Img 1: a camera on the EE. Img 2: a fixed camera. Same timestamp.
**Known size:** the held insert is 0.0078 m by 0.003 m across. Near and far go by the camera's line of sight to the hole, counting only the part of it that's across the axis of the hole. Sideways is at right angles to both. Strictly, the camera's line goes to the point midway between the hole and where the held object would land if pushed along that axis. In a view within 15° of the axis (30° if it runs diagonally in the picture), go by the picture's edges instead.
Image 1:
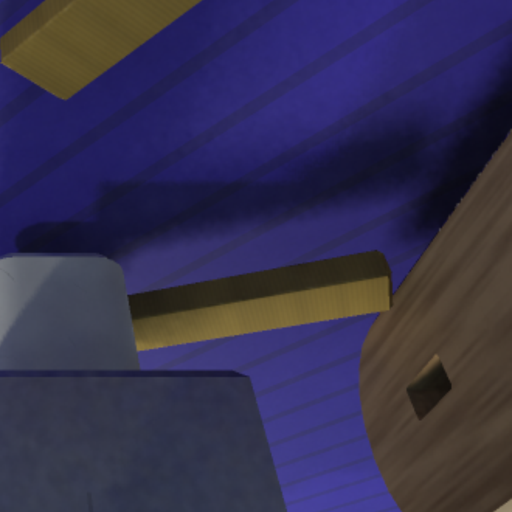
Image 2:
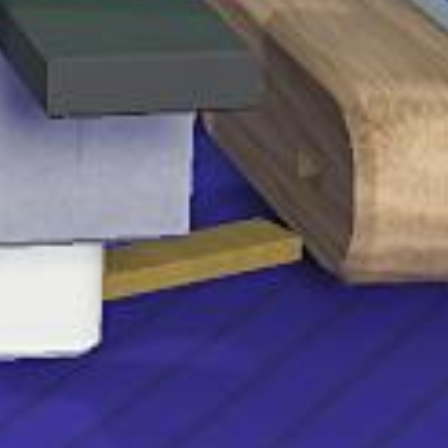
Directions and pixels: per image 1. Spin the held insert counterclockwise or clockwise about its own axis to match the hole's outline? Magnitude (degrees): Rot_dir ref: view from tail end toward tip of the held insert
0 degrees
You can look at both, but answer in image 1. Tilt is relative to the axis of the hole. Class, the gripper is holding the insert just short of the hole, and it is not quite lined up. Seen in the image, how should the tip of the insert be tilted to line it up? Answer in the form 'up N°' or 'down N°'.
down 9°
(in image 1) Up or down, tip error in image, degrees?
Up 9°
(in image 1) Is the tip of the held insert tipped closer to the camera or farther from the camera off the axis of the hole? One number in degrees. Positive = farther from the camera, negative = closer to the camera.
-19
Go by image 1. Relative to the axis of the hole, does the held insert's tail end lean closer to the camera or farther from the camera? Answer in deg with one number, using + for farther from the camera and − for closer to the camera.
19
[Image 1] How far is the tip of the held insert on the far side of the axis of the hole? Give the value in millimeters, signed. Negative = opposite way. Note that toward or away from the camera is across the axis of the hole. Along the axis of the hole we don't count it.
1
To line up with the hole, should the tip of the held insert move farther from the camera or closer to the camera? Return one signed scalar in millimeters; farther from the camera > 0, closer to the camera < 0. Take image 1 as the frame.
-1
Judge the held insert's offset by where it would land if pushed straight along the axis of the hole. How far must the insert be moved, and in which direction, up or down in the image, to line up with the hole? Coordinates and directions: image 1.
10 mm down
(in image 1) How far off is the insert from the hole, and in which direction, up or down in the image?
10 mm up
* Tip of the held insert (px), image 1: (388, 279)
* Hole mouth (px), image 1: (428, 388)
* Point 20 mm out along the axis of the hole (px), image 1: (227, 388)
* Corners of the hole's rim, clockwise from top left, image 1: (436, 352), (452, 387), (419, 422), (405, 389)
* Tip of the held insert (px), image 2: (283, 238)
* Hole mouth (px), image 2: (310, 172)
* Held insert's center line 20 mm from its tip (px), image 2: (141, 267)
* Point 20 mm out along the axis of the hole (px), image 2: (138, 179)
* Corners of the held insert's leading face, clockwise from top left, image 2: (265, 219), (303, 238), (302, 256), (264, 237)
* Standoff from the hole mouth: 1 mm
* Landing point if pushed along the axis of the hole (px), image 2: (295, 237)
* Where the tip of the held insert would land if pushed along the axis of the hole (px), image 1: (402, 279)
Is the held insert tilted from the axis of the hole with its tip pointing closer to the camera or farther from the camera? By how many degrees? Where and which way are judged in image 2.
Farther, 20 degrees
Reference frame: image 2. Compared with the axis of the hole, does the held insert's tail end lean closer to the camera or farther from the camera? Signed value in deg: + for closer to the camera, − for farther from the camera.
20
